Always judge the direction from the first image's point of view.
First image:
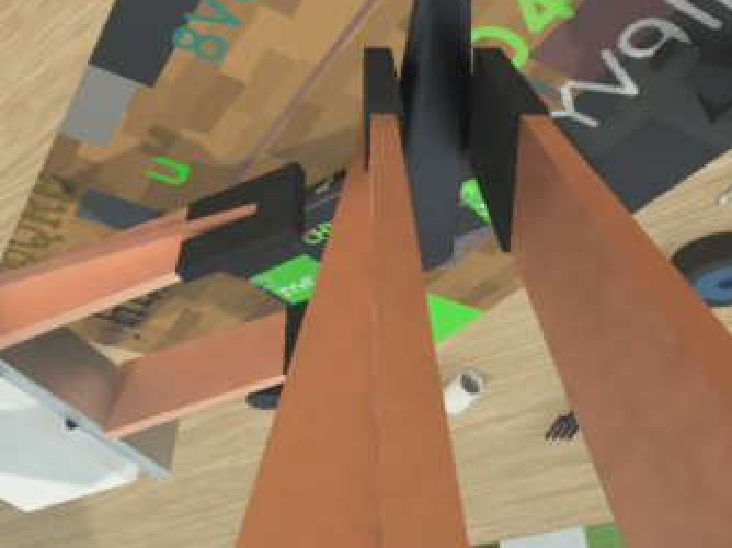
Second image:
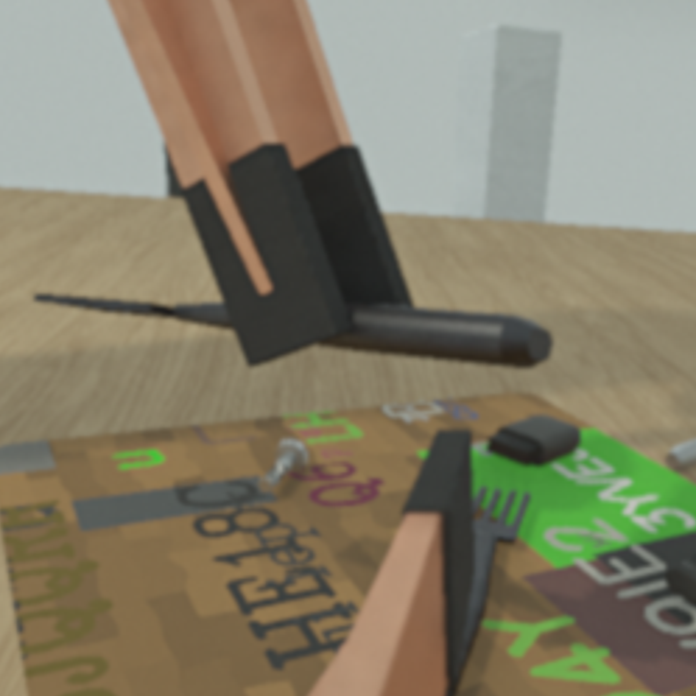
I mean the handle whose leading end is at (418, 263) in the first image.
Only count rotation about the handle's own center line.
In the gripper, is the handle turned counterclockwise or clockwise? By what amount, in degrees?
counterclockwise, 16°

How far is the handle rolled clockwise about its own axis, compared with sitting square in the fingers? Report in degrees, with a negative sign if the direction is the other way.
-16

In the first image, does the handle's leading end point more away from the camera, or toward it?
away
